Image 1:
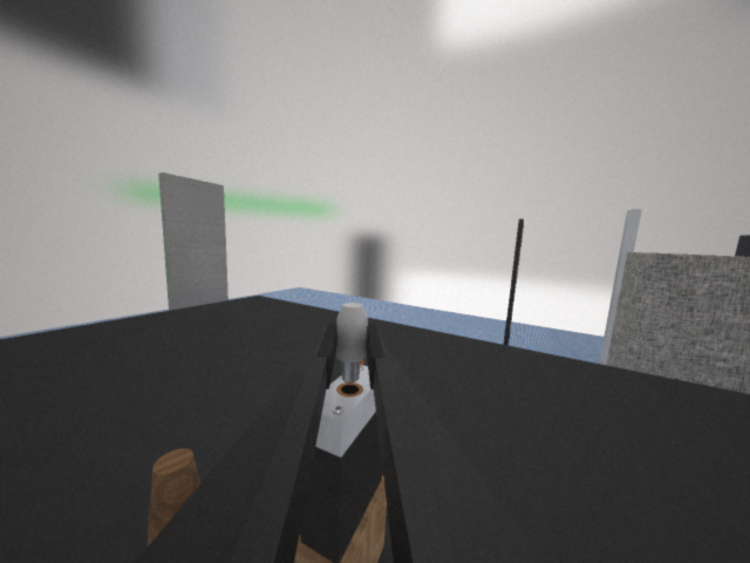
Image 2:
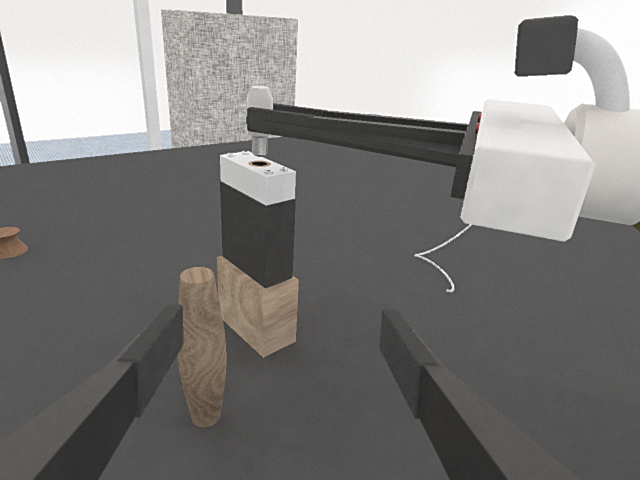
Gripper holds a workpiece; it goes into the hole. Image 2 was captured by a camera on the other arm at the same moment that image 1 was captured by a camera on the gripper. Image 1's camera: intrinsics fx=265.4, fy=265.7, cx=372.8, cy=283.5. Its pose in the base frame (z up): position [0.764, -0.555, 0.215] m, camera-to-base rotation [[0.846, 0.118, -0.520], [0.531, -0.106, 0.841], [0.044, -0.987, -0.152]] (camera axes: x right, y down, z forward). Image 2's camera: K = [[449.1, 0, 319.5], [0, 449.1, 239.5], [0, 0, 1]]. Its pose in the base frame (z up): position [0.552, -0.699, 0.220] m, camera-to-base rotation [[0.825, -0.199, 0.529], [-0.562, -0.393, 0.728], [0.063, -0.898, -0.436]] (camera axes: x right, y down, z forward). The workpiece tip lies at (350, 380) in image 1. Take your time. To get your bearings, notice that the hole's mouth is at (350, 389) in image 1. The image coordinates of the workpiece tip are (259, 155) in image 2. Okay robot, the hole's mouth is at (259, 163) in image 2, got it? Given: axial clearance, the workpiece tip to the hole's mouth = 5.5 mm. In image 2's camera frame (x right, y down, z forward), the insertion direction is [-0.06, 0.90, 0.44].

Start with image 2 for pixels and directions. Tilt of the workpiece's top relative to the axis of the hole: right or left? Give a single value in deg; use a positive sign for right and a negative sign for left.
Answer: 0
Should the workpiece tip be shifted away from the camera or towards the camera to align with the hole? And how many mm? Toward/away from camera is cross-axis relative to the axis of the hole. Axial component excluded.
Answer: 0.0 mm
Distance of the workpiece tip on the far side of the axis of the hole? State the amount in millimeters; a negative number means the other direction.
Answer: 0.0
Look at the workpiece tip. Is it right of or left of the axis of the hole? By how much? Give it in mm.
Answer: 0.0 mm
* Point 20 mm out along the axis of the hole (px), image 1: (351, 354)
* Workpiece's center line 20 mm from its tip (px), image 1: (351, 345)
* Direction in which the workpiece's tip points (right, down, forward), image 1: [-0.04, 0.99, 0.15]
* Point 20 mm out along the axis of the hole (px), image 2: (259, 132)
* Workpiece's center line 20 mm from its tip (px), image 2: (259, 124)
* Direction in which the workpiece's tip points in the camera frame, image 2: [-0.06, 0.90, 0.44]
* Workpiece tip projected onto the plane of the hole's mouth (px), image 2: (259, 163)
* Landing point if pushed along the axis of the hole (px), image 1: (350, 389)
